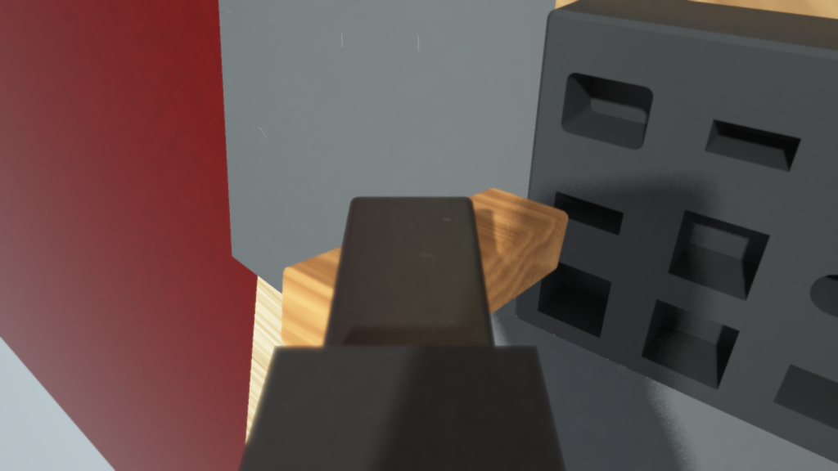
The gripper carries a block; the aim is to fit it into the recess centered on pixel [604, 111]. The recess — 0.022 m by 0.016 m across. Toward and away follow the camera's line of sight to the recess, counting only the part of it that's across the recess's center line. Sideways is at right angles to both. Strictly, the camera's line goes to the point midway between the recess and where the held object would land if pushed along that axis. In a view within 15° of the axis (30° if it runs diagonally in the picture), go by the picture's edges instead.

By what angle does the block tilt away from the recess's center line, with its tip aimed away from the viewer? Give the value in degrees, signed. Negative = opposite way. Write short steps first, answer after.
If it were straight, the block would be seen about 40° from end-on
It's seen about 31° from end-on
Its back end leans 40 - 31 = 9° toward the viewer, so its tip points away from the viewer
=> 9
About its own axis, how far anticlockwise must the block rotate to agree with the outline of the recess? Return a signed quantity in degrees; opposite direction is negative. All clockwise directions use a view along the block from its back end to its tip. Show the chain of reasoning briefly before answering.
Across its tip, its midline runs from (517, 254) to (528, 200)
Matched to the recess, that would run from (517, 254) to (528, 200)
So it's rolled about 0°
=> 0
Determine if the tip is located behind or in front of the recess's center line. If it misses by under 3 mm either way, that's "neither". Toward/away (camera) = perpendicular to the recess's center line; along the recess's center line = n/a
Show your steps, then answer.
Tip at (522, 228), recess at (604, 111)
Gap along the axis ≈ 32.1 mm
Pushed straight in, it lands at (582, 177)
Its miss has a component of 59.2 px away from the viewer
Scale that way ≈ 3.51 px/mm
Offset = 59.2 / 3.51 = 16.9 mm
=> behind
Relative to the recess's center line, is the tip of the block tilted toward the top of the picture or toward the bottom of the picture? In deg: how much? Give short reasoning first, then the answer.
Tip at (522, 228)
10 mm back along its center line: (501, 239)
If it were straight, that would be at (500, 246)
The difference has a component of 5.4 px toward the top of the picture
At about 4.56 px/mm, that's 5.4 / 4.56 = 1.2 mm
Its back end leans asin(1.2 / 10) = 7° that way, so its tip points toward the bottom of the picture
=> down, 7°
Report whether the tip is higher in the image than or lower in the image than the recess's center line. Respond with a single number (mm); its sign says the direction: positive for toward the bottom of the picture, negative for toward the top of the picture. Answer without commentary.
10.1
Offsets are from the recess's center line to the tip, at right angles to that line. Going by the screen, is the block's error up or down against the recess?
The error is down on the screen.
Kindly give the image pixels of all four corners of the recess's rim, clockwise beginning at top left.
(568, 70), (655, 88), (641, 151), (560, 130)
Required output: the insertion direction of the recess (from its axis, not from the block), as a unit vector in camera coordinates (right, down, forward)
[0.61, -0.43, 0.67]
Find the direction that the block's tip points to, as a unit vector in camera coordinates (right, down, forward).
[0.60, -0.25, 0.76]
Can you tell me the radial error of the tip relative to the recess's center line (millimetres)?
19.6 mm
